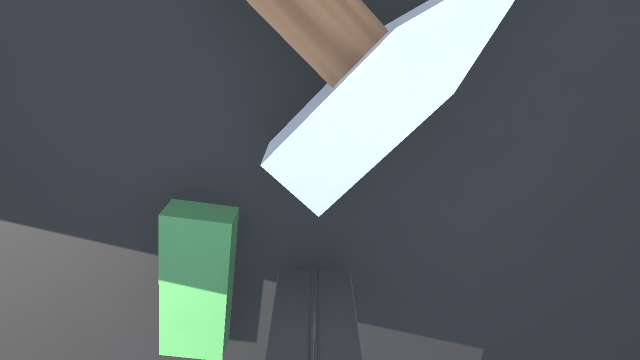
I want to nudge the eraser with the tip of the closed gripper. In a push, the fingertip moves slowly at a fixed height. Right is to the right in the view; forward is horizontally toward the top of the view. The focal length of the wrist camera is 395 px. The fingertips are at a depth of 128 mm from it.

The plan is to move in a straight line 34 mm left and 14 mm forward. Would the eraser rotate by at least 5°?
Yes.

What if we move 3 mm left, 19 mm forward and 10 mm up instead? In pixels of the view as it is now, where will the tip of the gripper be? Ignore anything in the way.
[301, 262]

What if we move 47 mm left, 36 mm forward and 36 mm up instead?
[82, 264]
